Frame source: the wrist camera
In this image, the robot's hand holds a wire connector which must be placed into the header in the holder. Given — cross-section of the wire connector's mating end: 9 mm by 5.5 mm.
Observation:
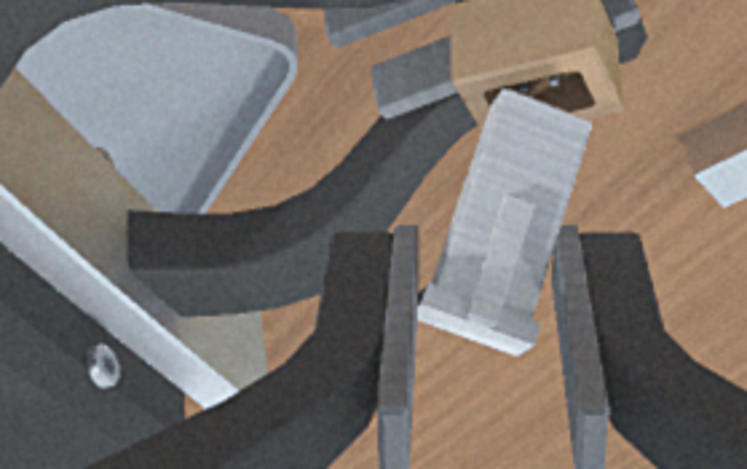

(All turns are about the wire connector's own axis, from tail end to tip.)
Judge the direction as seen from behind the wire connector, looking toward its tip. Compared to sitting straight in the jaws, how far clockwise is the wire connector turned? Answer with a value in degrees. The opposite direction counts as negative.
13
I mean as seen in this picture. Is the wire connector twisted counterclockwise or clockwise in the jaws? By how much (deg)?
Clockwise, 13 deg
